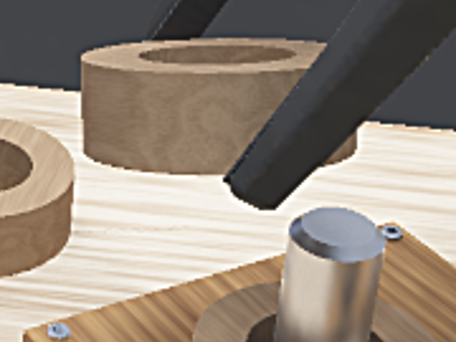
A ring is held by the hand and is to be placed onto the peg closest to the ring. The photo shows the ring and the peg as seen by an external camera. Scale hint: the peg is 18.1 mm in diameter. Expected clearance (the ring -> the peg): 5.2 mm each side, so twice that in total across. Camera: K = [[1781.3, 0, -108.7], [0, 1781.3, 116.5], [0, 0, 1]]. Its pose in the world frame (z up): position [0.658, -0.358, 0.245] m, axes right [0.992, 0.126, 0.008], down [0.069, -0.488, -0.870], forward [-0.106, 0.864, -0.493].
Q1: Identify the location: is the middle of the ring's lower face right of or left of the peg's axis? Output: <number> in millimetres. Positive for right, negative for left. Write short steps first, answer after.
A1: Leading end at [217, 150], peg at [338, 226]
Gap along the axis ≈ 17.7 mm
Pushed straight on, it lands at [208, 231]
Its miss has a component of 128.5 px left
Scale that way ≈ 5.43 px/mm
Offset = 128.5 / 5.43 = 23.7 mm
=> -23.7

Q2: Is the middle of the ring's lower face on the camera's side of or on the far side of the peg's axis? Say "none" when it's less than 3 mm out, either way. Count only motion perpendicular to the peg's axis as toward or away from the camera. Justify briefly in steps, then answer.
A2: Leading end at [217, 150], peg at [338, 226]
Gap along the axis ≈ 17.7 mm
Pushed straight on, it lands at [208, 231]
Its miss has a component of 23.5 px towards the camera
Scale that way ≈ 2.82 px/mm
Offset = 23.5 / 2.82 = 8.3 mm
=> Camera's side

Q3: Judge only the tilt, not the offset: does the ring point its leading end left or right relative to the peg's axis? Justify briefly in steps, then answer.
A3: Leading end at [217, 150]
10 mm back along its center line: [217, 96]
If it were straight, that would be at [223, 102]
The difference has a component of 7.3 px left
At about 5.6 px/mm, that's 7.3 / 5.6 = 1.3 mm
Its top leans asin(1.3 / 10) = 7° that way, so its leading end points right
=> Right

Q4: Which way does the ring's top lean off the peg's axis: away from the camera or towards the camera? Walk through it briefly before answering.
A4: If it were straight, the ring would be seen about 60° from end-on
It's seen about 80° from end-on
Its top leans 80 - 60 = 20° away from the camera, so its leading end points towards the camera
=> Away

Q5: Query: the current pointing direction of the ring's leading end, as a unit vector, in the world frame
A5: [0.09, -0.34, -0.94]

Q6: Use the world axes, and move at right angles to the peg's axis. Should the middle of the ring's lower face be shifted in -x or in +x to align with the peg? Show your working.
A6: Move right ≈ 23.7 mm, along [0.99, -0.13, 0.00]
Move away from the camera ≈ 8.3 mm, along [0.13, 0.99, 0.00]
x: 23.7 × 0.99 + 8.3 × 0.13 = 24.5 mm
=> +x
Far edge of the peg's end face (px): [340, 207]
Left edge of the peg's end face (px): [300, 221]
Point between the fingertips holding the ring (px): [200, 116]
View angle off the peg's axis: 58°
